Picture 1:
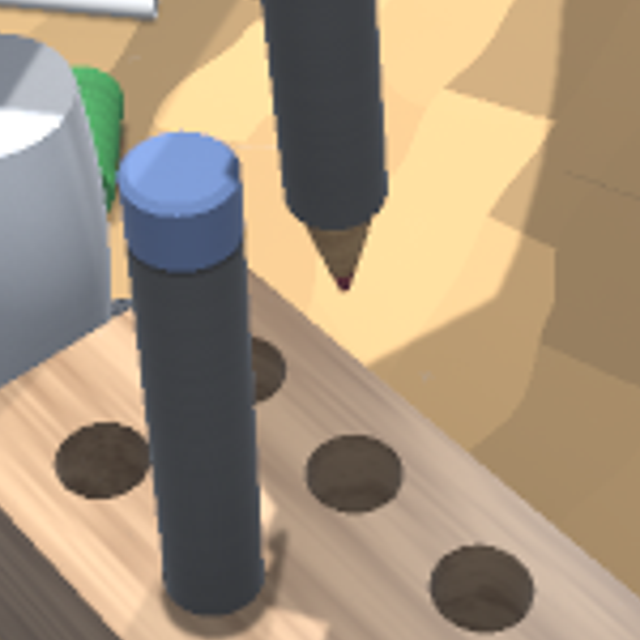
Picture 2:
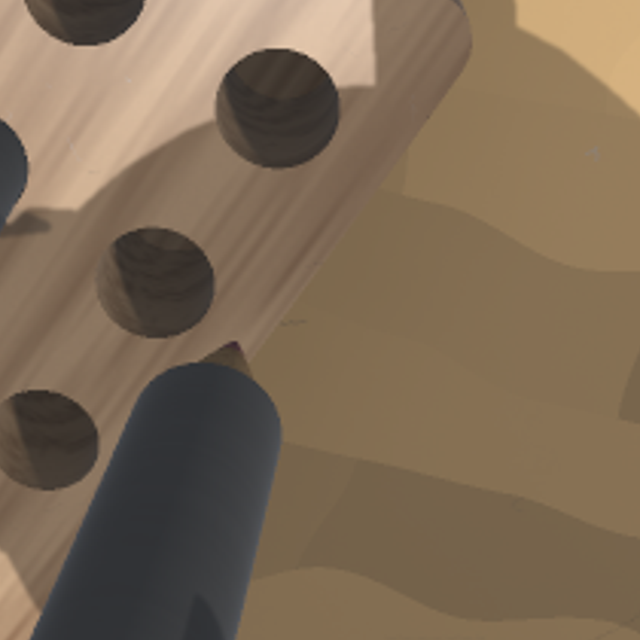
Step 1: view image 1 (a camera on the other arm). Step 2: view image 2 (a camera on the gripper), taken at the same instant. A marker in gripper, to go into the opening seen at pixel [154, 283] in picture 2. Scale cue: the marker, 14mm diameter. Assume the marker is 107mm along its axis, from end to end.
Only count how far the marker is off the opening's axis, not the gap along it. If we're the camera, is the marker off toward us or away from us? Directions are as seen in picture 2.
toward us
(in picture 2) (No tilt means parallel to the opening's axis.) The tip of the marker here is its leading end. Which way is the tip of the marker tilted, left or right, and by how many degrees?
Right, 4 degrees
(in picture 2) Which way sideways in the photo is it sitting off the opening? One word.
right
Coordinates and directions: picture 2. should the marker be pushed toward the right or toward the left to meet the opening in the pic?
toward the left
